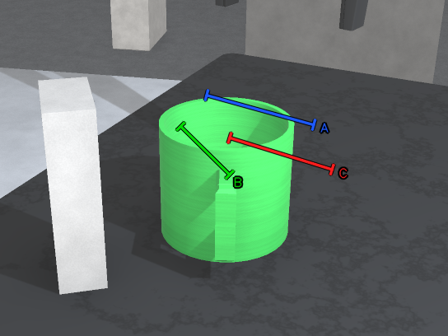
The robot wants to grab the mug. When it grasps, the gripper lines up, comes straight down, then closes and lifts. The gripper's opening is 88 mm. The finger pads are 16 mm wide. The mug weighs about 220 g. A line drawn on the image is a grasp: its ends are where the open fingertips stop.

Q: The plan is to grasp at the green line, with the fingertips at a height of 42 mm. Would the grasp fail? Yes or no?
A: No
